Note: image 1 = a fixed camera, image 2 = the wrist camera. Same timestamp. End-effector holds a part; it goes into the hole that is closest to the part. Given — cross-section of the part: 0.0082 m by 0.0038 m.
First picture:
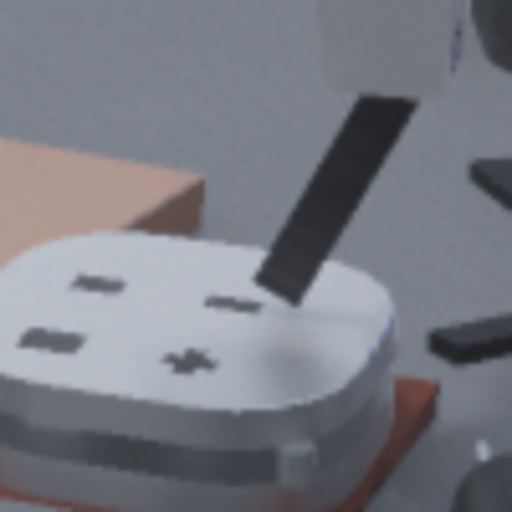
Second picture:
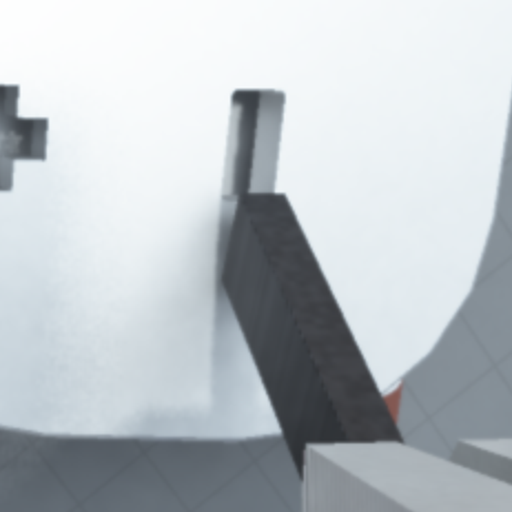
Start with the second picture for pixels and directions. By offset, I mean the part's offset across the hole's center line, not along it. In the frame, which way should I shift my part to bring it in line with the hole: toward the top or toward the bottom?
top
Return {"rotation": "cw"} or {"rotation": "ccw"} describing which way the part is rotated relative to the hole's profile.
{"rotation": "ccw"}
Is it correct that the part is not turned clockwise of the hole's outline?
Yes
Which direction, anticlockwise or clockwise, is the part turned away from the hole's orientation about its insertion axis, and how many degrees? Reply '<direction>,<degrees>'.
anticlockwise,3
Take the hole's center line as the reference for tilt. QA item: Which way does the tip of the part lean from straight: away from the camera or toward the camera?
The tip leans 7° toward the camera.
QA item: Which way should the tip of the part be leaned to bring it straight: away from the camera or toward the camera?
The tip should be leaned 7° away from the camera.
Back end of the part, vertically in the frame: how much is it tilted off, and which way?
26°, down
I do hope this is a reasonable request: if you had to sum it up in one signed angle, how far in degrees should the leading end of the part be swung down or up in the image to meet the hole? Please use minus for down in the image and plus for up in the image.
-26°
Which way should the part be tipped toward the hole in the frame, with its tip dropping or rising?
dropping
